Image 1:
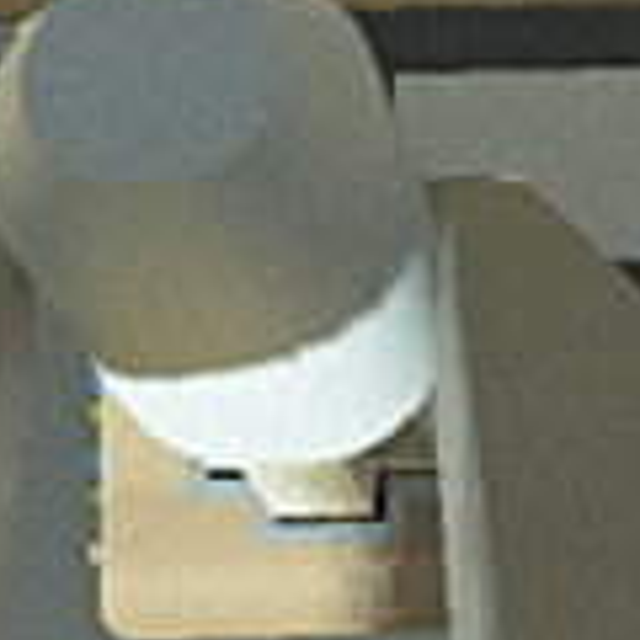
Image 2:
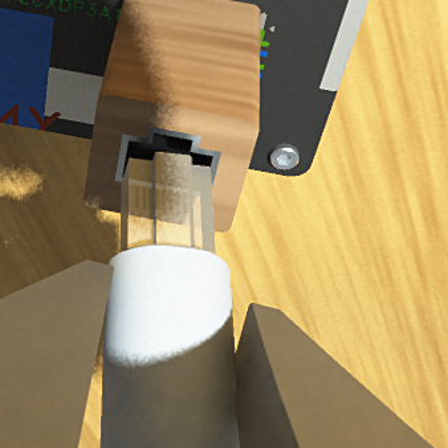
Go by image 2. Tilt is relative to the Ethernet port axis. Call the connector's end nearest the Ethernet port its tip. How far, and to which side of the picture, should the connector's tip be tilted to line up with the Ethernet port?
7° to the right
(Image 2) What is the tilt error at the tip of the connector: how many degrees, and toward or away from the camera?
14° toward the camera
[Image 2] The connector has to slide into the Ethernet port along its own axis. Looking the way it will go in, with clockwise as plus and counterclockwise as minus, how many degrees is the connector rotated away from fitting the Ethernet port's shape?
+3°
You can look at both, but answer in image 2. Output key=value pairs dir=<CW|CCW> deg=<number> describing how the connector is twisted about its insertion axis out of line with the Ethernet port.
dir=CW deg=3
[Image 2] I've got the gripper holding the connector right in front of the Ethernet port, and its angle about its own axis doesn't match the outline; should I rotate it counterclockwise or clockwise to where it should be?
Rotate it 3° counterclockwise.
